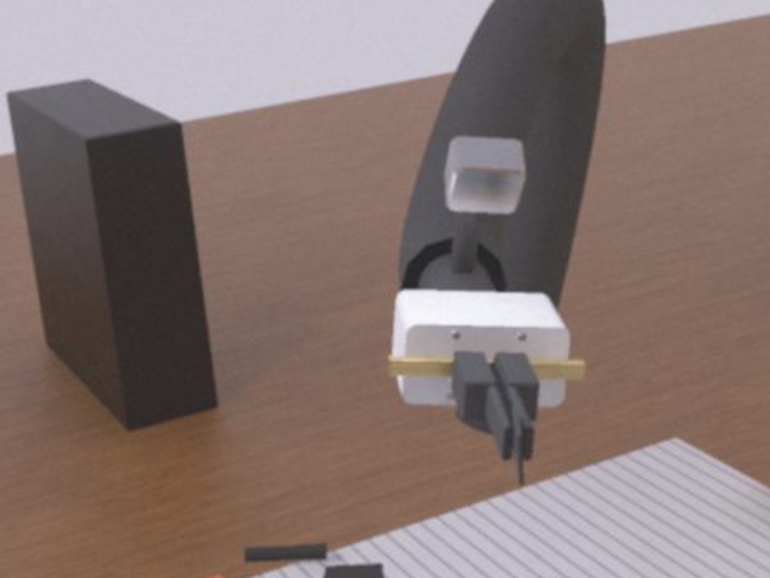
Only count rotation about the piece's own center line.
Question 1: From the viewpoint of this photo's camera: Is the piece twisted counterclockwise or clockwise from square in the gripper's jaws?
counterclockwise
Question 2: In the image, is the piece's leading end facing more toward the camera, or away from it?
toward
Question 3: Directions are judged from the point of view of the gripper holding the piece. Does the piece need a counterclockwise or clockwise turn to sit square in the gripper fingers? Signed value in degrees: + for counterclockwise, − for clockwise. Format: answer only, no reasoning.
7
